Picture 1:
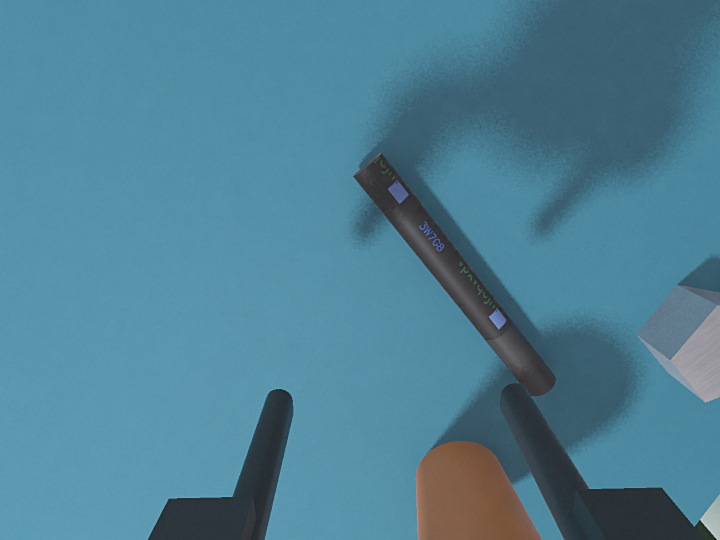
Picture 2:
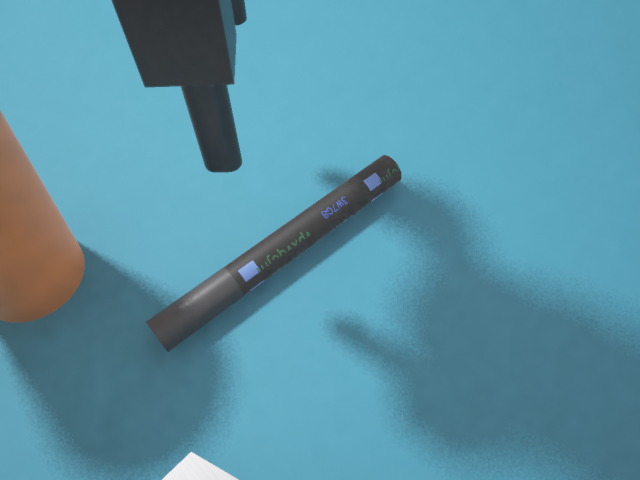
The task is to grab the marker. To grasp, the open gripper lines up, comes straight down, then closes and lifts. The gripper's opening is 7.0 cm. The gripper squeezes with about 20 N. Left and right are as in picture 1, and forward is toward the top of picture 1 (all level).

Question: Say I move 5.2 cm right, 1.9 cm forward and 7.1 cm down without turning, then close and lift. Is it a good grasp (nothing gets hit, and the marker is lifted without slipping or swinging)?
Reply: Yes.

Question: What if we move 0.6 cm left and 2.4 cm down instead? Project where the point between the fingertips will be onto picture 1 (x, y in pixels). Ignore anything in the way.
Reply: (376, 364)

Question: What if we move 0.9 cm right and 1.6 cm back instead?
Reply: (419, 439)
